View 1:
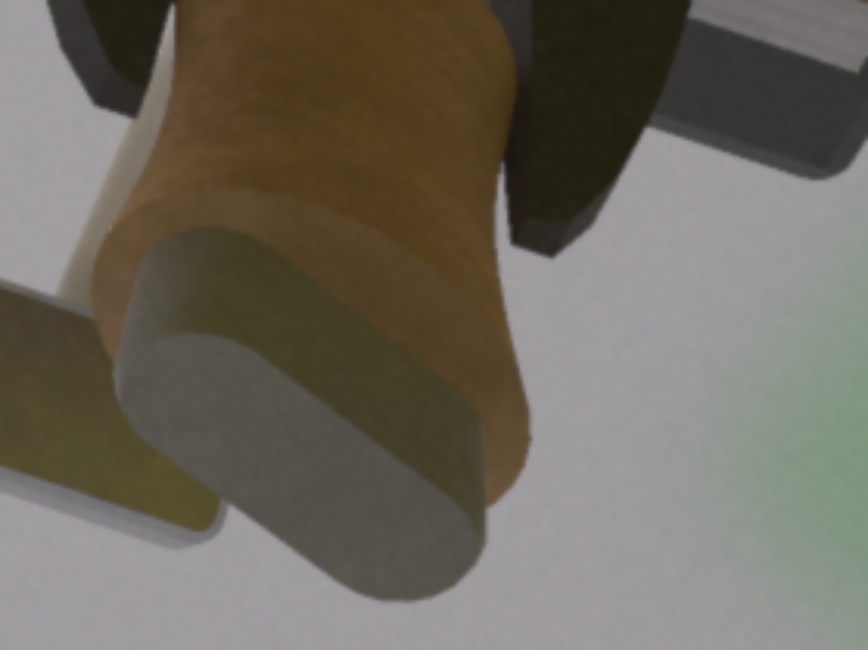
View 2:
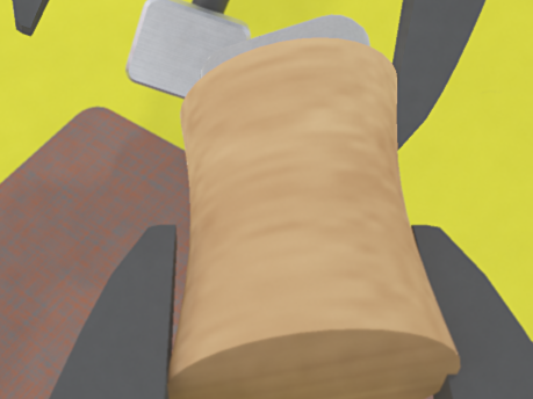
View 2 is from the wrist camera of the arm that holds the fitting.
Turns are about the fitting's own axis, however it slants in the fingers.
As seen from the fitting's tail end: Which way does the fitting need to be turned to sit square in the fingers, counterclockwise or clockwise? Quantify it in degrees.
clockwise, 22°
